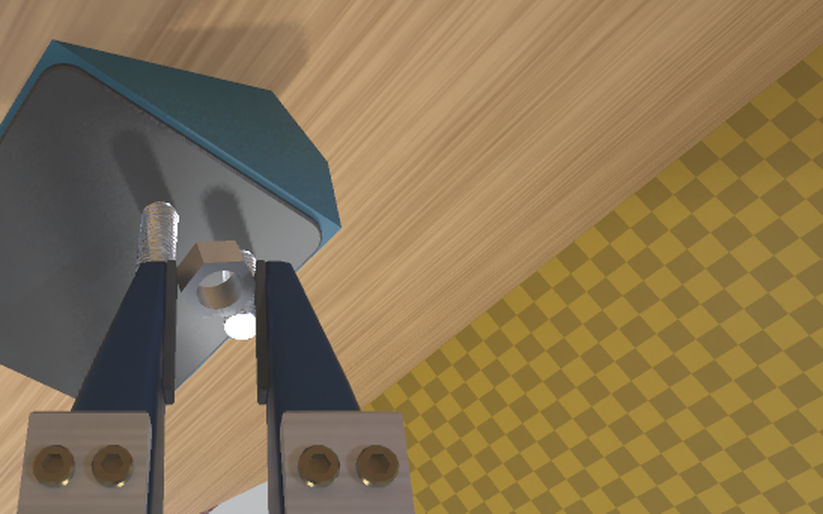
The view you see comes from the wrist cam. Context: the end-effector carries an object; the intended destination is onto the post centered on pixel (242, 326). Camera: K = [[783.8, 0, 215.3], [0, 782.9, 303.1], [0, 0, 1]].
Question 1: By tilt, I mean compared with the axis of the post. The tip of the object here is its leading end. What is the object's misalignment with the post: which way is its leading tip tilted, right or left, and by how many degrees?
Left, 13 degrees

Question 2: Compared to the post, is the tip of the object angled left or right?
Left.

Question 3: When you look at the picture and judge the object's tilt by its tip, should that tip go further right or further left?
The tip should go further right.

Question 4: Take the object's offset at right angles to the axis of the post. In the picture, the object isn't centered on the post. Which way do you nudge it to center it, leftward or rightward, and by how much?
Rightward, 5.8 mm

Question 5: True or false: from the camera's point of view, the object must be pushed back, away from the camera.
True
